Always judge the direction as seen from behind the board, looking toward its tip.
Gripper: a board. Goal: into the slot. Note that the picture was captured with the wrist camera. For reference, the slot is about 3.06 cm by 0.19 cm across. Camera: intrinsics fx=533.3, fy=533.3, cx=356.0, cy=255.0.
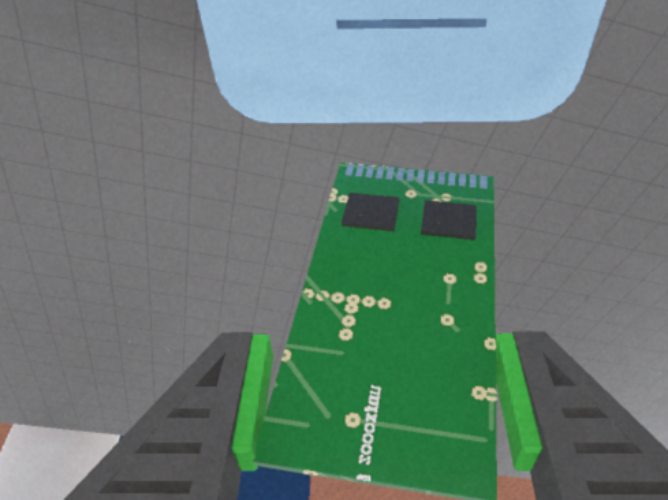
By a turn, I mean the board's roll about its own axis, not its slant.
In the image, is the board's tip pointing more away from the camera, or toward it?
away
